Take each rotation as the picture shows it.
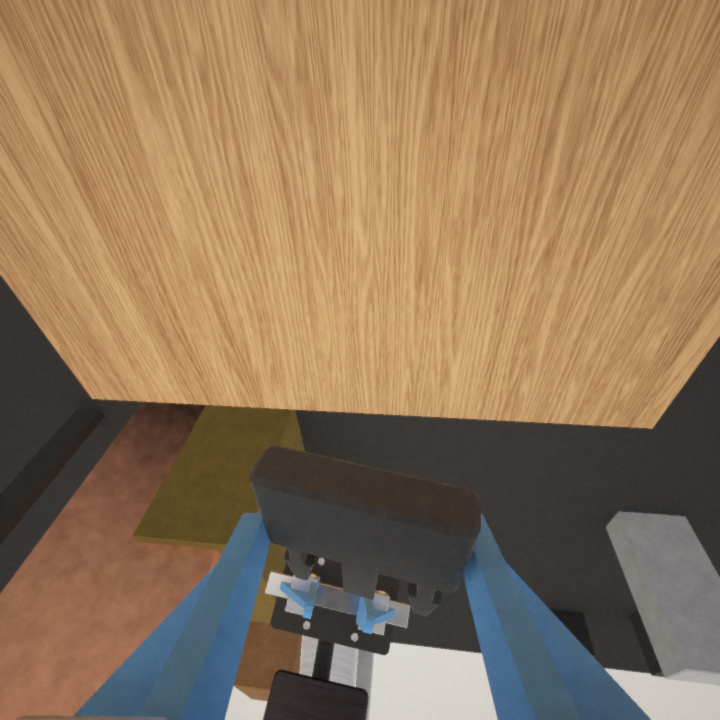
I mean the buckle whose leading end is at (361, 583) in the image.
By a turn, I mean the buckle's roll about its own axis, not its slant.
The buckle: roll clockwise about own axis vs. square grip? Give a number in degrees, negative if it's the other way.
15
